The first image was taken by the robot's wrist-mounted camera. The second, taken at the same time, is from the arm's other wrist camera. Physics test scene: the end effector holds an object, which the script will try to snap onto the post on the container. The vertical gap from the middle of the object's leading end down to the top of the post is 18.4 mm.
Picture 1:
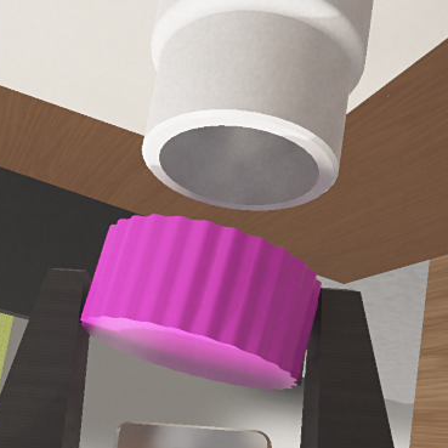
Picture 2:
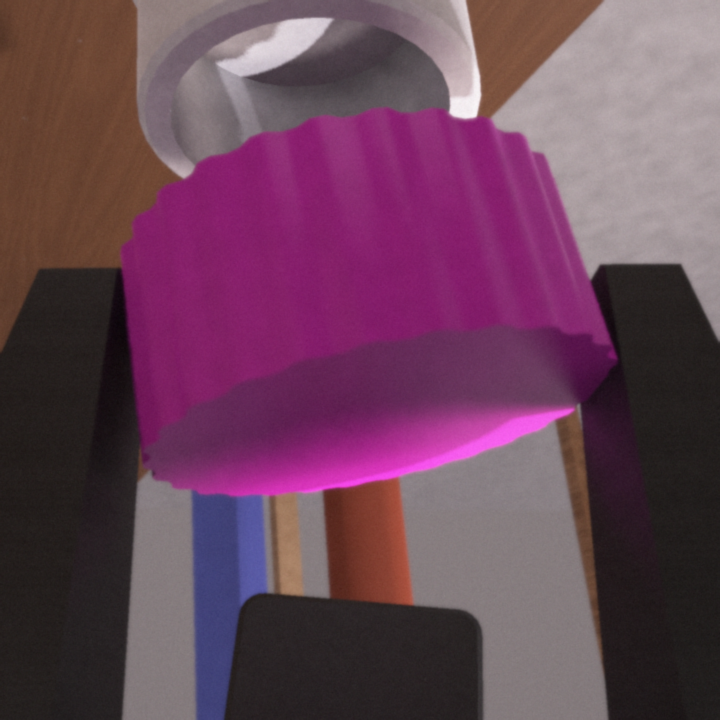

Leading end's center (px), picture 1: (212, 266)
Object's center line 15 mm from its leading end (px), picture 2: (375, 394)
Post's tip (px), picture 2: (312, 123)
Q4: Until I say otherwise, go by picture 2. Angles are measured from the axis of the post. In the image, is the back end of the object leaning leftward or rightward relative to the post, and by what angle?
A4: Rightward, 6°
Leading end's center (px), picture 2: (342, 251)
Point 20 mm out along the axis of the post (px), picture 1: (221, 269)
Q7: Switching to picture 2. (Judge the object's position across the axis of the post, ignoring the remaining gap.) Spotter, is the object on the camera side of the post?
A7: Yes
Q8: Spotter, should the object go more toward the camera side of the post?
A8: No
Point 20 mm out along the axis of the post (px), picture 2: (327, 285)
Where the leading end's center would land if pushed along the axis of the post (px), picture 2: (327, 99)
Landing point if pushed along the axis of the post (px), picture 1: (226, 177)
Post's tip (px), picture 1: (237, 169)
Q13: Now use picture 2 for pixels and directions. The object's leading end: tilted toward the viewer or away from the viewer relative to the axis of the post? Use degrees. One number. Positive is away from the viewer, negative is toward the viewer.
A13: 0
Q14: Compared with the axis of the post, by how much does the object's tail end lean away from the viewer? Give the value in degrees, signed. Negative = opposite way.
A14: 0
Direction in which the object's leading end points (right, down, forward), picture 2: [-0.21, -0.91, 0.35]
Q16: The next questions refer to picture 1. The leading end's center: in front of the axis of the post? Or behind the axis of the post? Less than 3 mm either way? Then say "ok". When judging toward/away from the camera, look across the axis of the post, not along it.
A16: Behind
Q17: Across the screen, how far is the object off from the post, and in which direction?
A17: 1.8 mm to the left
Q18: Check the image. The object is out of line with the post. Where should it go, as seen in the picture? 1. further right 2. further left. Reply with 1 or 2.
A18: 1
